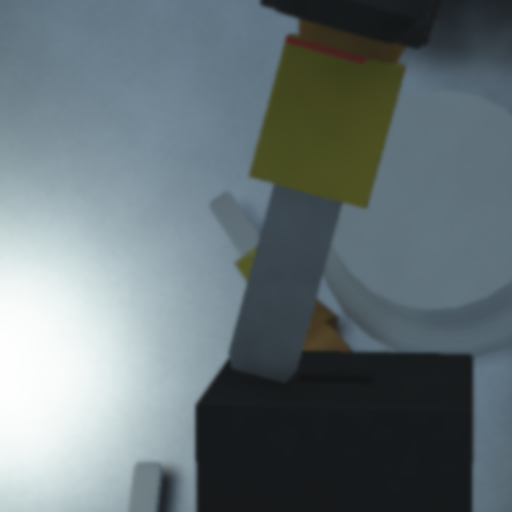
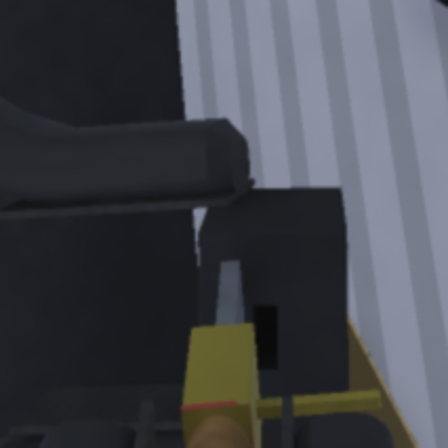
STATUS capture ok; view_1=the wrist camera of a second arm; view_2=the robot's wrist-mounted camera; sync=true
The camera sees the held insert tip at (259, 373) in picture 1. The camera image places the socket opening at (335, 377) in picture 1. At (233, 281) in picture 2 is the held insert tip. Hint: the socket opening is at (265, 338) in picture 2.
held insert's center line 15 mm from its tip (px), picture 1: (314, 173)
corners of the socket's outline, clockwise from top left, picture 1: (300, 372), (373, 374), (371, 382), (296, 381)
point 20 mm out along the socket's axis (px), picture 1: (334, 107)
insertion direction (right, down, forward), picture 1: [0.00, 1.00, 0.09]
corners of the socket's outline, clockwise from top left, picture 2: (253, 306), (277, 305), (277, 370), (253, 371)
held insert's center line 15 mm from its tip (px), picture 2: (226, 384)
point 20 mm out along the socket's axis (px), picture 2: (256, 420)
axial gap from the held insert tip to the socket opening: 1 mm
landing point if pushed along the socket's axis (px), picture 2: (233, 278)
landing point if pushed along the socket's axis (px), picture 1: (259, 387)
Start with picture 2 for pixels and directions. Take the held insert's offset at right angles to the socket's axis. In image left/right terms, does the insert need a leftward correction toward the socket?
No
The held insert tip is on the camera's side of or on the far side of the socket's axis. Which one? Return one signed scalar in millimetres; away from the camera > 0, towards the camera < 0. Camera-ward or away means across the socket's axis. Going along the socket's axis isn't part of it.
-5
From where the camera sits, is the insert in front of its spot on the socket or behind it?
in front
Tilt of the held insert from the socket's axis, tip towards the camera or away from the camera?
towards
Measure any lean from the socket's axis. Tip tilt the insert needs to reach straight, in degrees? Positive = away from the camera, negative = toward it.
+14.9°
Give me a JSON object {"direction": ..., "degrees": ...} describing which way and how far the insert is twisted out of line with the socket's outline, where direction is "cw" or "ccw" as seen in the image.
{"direction": "ccw", "degrees": 3.5}
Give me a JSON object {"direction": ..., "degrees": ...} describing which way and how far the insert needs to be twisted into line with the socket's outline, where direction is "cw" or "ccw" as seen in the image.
{"direction": "cw", "degrees": 3.5}
